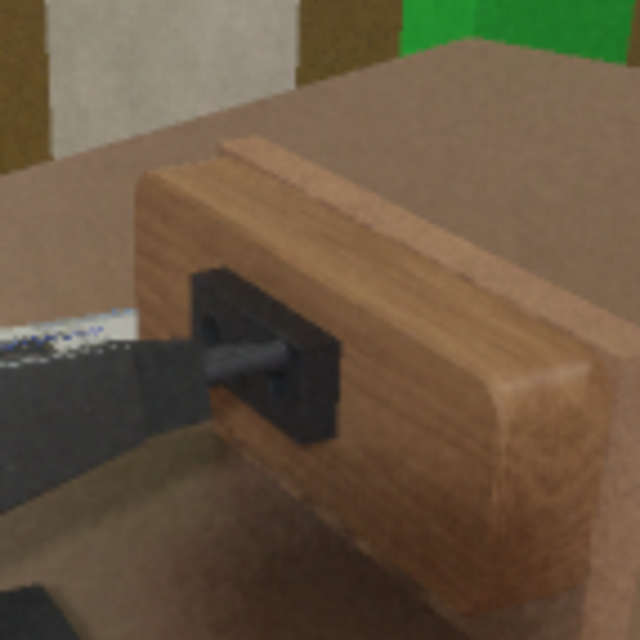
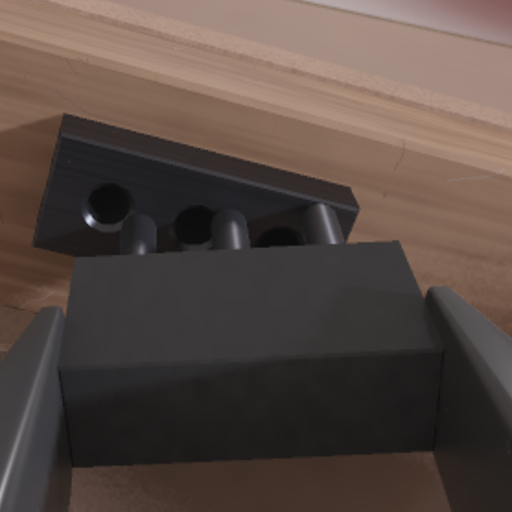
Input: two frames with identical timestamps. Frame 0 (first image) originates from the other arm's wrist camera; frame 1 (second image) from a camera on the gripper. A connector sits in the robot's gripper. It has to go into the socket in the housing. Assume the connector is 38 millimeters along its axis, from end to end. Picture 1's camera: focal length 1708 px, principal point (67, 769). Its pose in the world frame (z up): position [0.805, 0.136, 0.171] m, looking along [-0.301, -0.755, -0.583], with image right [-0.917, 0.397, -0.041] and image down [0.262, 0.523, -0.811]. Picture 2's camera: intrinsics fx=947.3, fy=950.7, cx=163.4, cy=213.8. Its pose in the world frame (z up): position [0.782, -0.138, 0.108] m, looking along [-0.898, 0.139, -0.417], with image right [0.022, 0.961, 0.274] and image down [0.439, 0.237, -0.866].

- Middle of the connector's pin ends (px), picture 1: (250, 353)
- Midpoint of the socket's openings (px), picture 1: (242, 356)
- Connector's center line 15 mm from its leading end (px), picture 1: (172, 374)
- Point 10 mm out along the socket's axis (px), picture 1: (191, 367)
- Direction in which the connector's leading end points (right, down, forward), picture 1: [0.92, -0.30, 0.26]
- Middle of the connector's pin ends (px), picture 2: (228, 224)
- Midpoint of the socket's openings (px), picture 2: (195, 229)
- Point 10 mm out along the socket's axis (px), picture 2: (199, 265)
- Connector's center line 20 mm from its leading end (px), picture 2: (239, 310)
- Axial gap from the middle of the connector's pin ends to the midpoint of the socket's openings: 0.6 mm
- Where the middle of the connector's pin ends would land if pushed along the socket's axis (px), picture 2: (228, 222)
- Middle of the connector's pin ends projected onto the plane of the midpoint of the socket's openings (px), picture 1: (253, 353)

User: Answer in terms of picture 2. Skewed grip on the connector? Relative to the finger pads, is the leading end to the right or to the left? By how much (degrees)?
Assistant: 0°

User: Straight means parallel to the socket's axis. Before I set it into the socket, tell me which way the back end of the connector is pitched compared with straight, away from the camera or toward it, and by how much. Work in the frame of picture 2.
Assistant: Away from the camera by 2°

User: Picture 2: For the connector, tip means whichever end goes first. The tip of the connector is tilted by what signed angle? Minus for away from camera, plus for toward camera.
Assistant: +2°

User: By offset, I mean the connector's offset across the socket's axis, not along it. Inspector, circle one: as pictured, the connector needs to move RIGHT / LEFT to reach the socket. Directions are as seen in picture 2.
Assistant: Left

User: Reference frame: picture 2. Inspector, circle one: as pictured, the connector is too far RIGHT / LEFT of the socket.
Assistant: Right

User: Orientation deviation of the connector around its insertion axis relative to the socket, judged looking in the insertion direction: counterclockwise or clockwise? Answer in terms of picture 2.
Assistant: counterclockwise

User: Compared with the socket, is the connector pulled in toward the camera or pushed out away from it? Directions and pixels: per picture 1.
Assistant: Pulled in

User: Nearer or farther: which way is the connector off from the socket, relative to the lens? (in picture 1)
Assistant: Nearer
